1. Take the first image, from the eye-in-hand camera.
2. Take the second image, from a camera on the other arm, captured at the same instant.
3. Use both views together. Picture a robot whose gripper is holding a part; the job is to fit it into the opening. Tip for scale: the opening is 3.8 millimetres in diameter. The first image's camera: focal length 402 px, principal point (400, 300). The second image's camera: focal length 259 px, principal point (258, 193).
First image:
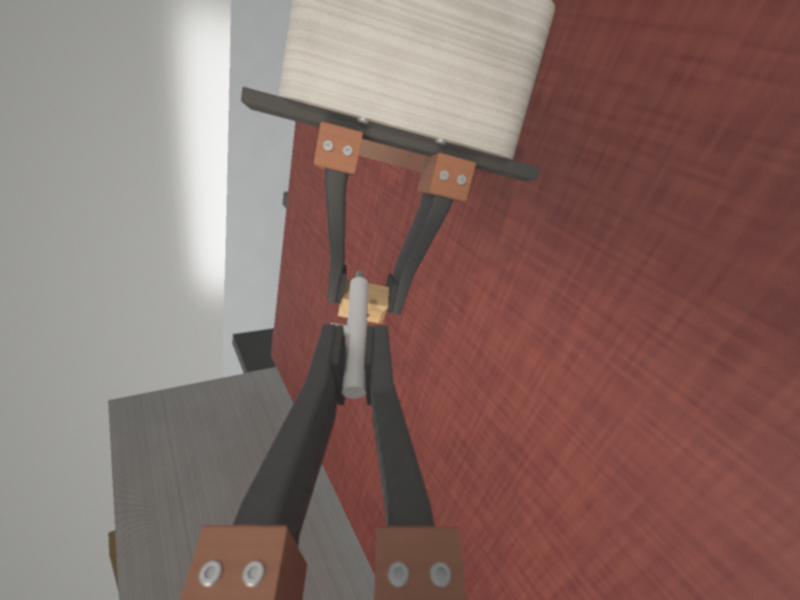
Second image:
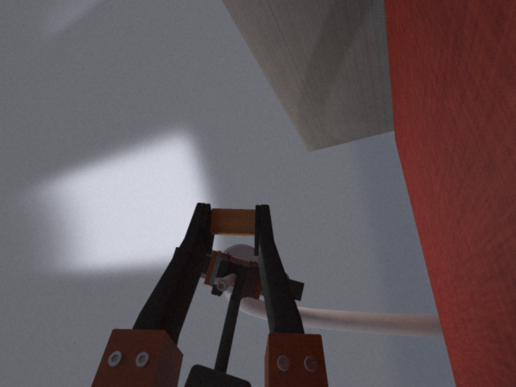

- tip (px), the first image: (359, 273)
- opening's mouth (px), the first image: (365, 315)
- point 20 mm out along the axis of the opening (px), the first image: (362, 348)
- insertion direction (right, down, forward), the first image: [0.00, -0.71, 0.70]
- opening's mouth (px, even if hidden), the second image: (237, 225)
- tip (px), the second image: (221, 286)
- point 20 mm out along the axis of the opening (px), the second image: (239, 228)
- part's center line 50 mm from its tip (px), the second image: (231, 278)
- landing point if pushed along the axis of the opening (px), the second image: (218, 288)
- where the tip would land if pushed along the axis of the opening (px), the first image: (361, 258)
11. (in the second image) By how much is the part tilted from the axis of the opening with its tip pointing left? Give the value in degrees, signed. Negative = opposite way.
+2
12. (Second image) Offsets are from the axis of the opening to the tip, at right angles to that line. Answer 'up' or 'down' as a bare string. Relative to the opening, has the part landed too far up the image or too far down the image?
down
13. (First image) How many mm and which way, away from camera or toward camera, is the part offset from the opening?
34 mm toward the camera.
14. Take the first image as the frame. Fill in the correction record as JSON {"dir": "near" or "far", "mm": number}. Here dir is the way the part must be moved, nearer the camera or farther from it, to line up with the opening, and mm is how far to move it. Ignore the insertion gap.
{"dir": "far", "mm": 34}
